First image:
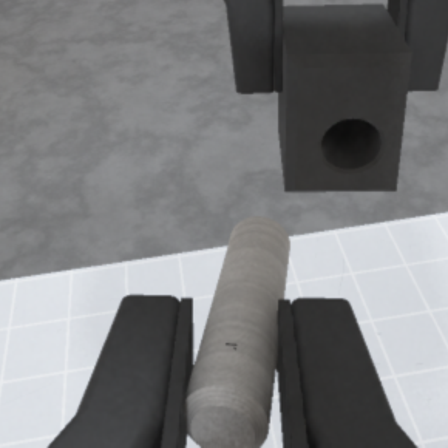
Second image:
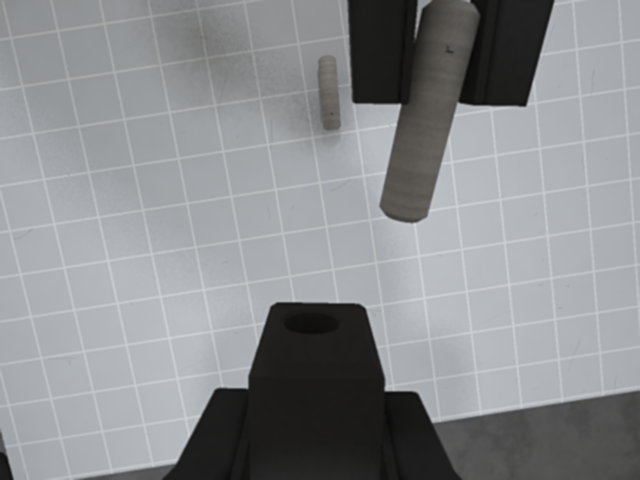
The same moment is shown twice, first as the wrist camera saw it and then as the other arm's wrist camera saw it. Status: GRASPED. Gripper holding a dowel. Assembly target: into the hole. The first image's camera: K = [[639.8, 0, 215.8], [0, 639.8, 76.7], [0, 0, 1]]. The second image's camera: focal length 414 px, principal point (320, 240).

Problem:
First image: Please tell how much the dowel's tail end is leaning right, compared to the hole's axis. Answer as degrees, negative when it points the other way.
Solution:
-6
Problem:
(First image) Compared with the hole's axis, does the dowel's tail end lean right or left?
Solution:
left
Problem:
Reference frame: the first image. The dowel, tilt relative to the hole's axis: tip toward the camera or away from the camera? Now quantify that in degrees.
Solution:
away, 10°
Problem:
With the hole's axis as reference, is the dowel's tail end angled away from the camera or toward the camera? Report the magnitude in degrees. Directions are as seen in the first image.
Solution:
toward, 10°
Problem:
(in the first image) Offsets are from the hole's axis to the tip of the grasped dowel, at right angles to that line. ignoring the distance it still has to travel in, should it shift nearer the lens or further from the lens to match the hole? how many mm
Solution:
nearer the lens, 1.6 mm
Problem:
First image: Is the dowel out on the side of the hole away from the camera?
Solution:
Yes
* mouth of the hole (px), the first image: (351, 146)
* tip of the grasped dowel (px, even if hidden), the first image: (261, 238)
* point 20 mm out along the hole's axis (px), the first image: (367, 201)
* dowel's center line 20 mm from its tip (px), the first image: (247, 304)
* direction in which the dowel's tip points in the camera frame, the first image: [0.17, -0.31, 0.94]
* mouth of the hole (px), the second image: (311, 320)
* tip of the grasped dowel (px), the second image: (401, 217)
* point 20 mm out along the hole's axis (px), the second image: (313, 239)
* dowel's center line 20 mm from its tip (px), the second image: (421, 132)
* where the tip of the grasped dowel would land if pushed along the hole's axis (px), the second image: (395, 313)
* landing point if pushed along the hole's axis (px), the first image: (257, 166)
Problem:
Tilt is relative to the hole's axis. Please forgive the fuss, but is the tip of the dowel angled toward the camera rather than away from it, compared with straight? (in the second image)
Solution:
No
